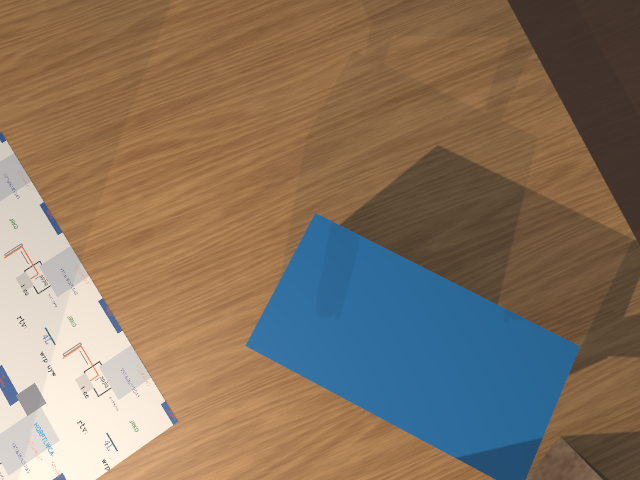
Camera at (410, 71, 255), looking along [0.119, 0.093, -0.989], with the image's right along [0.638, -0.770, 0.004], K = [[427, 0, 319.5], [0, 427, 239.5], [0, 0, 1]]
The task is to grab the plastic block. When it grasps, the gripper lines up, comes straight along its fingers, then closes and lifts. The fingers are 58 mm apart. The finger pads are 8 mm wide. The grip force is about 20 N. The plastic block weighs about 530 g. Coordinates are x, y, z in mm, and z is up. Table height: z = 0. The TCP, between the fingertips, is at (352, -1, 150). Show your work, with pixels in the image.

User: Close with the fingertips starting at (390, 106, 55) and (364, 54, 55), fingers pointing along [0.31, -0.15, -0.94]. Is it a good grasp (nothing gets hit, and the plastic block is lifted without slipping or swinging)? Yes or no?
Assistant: Open fingertips: (233, 291) and (283, 410)
Their height above the table: 55 mm
Way in: clear.
The fingers overlap it by 4 mm from their tips.
They meet a corner or a slope.
That's too steep for friction to hold.
Answer: No
